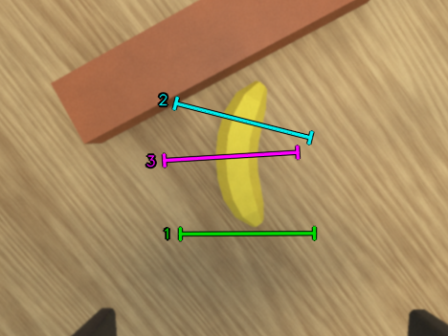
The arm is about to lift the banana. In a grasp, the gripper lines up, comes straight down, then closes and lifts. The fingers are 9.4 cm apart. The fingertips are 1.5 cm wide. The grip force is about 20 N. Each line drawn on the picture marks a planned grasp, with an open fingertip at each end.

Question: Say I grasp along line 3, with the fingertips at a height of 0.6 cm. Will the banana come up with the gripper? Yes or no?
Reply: Yes
